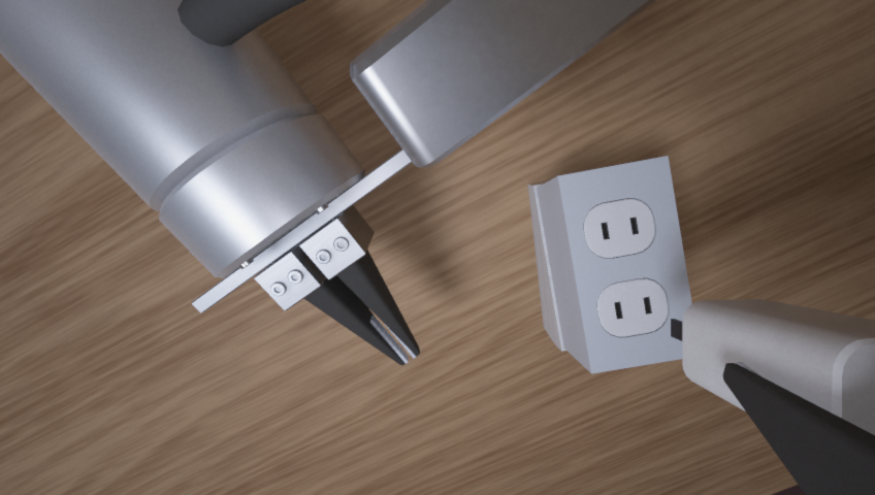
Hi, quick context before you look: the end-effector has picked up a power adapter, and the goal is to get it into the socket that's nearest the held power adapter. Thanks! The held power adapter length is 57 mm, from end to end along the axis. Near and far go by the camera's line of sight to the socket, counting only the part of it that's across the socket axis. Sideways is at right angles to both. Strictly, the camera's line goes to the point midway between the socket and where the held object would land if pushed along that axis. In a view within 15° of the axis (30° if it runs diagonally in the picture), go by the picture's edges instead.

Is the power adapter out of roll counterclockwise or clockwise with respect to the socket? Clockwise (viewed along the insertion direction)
Clockwise

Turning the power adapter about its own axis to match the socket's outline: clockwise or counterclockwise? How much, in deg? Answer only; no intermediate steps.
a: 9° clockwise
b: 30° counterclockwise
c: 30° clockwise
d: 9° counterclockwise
d

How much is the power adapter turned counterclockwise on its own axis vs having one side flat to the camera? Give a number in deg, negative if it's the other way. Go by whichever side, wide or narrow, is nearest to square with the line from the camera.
+21

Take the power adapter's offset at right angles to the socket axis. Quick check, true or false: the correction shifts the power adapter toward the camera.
True

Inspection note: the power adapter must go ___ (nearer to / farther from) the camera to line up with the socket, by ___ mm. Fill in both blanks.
Nearer to, 4.6 mm

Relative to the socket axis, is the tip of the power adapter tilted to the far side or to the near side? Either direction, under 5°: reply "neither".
neither

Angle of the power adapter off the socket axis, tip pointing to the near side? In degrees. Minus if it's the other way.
+1

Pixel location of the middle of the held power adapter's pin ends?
(689, 327)

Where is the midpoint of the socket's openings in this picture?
(633, 307)

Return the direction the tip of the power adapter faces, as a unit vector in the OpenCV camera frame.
[0.01, -0.03, 1.00]

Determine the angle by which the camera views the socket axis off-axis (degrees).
30°

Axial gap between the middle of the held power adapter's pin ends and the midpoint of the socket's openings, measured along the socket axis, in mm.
28.1 mm

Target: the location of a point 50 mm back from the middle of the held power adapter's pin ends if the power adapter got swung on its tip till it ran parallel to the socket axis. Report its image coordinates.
(864, 391)

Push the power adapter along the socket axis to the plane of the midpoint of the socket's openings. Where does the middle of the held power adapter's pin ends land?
(643, 309)

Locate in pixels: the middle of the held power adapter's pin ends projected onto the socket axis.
(676, 324)
